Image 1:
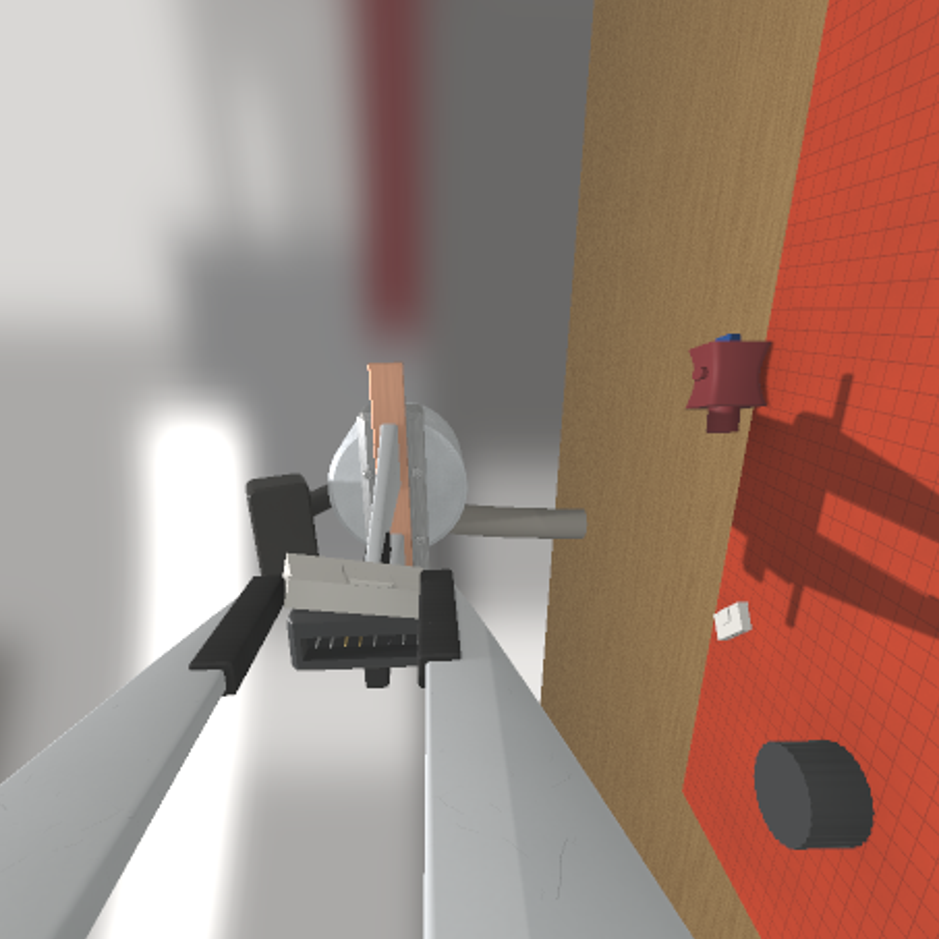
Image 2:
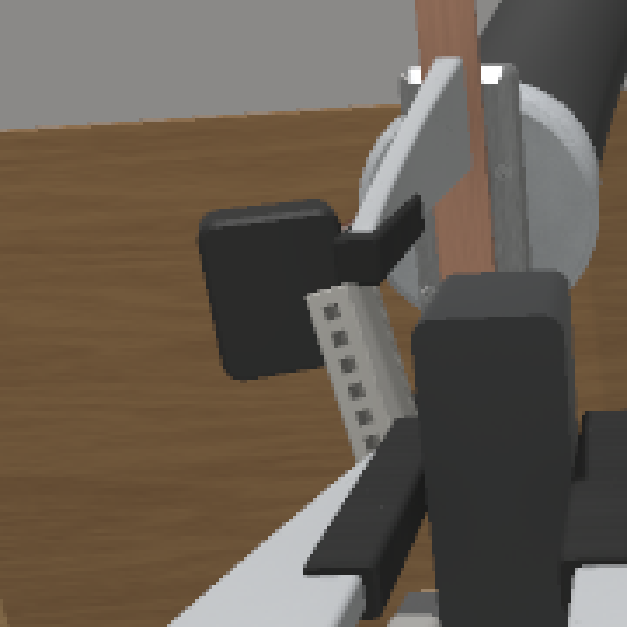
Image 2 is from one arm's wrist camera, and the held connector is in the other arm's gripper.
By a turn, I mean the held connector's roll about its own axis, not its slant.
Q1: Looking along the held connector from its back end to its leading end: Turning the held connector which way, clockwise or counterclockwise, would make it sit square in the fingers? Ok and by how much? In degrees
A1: counterclockwise, 15°
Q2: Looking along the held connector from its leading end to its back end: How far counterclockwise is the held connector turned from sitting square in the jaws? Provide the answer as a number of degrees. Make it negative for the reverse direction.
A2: +15
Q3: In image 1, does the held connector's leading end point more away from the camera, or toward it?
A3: away
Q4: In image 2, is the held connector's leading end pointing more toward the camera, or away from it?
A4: toward
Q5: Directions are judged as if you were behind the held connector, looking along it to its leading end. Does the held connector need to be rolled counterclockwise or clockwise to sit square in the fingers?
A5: counterclockwise
